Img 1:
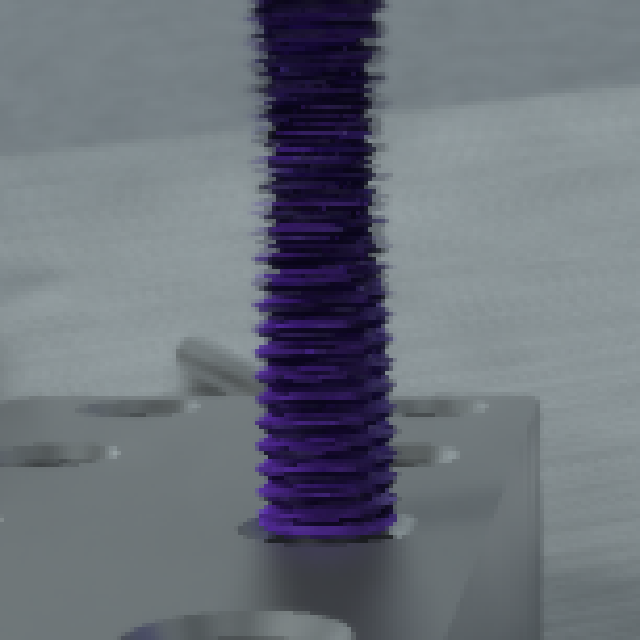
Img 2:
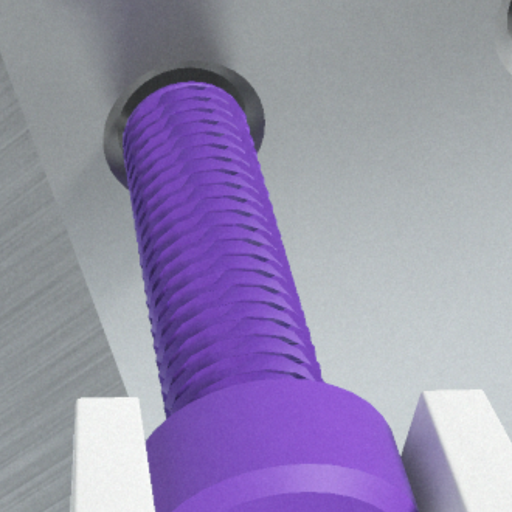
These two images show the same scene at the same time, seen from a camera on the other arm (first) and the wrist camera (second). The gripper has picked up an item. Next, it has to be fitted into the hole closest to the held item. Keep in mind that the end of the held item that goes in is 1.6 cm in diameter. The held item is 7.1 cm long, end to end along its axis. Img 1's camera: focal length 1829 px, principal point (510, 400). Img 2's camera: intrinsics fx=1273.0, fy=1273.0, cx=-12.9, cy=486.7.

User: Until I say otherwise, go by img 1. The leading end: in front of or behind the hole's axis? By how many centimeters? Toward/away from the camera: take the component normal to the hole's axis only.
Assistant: 0.00 cm
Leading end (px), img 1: (328, 524)
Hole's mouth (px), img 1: (328, 526)
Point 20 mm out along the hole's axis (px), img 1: (324, 346)
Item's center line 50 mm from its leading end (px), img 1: (317, 66)
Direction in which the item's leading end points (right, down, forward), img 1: [0.01, 0.99, 0.13]
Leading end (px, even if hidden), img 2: (183, 135)
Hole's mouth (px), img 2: (183, 135)
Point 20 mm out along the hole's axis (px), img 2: (205, 229)
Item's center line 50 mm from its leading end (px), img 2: (246, 410)
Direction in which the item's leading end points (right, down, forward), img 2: [-0.02, -0.73, 0.68]
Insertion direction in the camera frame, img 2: [-0.02, -0.73, 0.69]
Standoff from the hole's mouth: 0.02 cm
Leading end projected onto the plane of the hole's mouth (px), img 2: (183, 135)
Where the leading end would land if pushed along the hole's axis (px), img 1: (328, 526)
